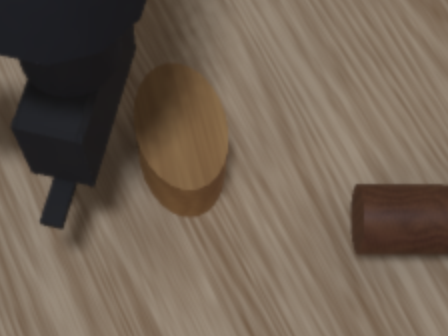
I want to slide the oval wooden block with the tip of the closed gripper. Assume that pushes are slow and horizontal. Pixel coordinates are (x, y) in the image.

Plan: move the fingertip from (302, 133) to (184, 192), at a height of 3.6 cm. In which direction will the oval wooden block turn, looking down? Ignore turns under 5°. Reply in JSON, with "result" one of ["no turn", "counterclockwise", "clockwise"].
{"result": "clockwise"}
